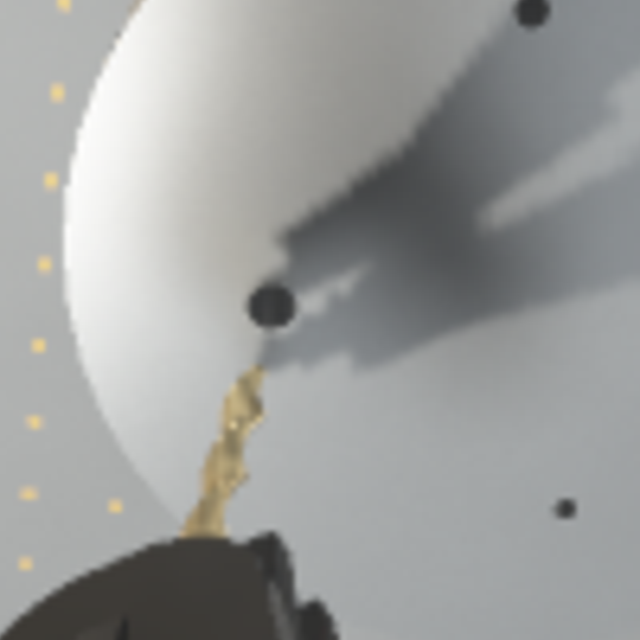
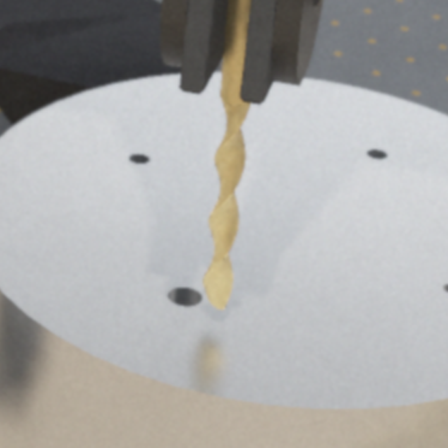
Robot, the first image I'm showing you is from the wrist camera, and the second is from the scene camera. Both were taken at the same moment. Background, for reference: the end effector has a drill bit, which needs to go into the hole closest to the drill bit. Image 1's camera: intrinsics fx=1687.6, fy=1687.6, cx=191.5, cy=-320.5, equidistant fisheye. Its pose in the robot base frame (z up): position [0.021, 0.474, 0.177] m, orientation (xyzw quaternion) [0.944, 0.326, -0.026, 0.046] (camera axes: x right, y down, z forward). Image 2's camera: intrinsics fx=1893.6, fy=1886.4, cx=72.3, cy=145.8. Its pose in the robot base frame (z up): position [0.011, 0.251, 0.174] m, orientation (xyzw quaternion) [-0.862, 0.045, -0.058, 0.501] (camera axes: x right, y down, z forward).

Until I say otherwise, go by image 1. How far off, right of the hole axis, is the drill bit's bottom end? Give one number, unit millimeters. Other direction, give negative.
-0.9
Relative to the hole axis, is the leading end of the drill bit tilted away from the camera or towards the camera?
Towards
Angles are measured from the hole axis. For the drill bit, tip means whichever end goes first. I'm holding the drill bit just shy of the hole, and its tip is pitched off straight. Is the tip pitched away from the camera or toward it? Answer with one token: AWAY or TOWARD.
TOWARD
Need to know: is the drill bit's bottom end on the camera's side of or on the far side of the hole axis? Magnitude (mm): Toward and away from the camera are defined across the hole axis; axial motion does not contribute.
Far side, 5.4 mm
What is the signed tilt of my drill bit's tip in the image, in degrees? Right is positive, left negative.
6°
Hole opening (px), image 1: [271, 306]
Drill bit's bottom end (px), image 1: [253, 380]
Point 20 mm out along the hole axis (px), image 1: [261, 428]
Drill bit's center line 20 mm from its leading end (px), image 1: [209, 525]
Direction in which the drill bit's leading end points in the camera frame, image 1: [0.18, -0.13, 0.97]
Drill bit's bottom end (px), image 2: [215, 300]
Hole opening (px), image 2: [185, 296]
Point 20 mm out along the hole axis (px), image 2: [200, 144]
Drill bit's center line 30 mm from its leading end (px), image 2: [237, 78]
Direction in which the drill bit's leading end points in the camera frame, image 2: [-0.03, 0.81, 0.59]
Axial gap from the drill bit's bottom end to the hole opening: 2.8 mm
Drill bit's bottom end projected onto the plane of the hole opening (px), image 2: [213, 321]
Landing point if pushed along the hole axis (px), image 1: [254, 364]
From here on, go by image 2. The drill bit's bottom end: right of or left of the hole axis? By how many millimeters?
Right, 3.5 mm
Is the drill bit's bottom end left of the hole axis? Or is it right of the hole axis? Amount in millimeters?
Right, 3.5 mm
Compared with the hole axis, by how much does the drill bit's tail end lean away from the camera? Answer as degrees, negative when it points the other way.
-7
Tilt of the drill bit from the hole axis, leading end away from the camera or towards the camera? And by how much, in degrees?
Away, 7°
